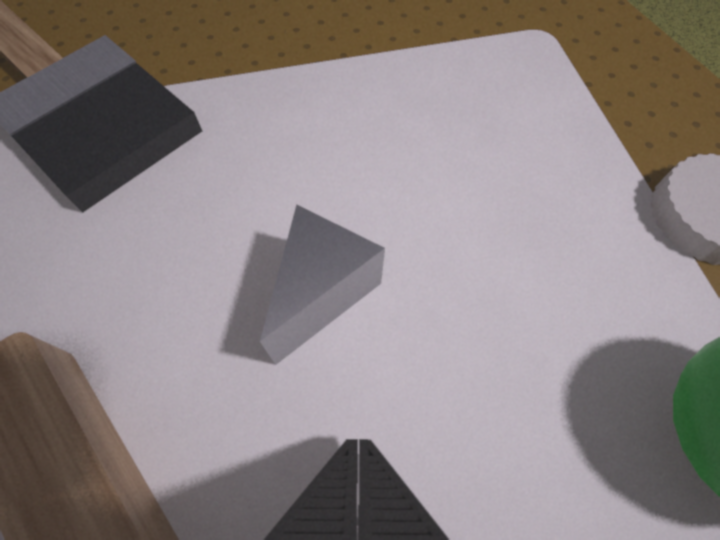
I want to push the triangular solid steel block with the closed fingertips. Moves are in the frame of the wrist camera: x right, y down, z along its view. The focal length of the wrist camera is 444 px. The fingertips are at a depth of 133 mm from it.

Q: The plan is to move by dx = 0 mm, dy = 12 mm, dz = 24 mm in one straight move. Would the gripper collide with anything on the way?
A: Yes.

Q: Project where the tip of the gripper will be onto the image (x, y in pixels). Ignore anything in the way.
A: (358, 456)

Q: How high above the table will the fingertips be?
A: -13 mm
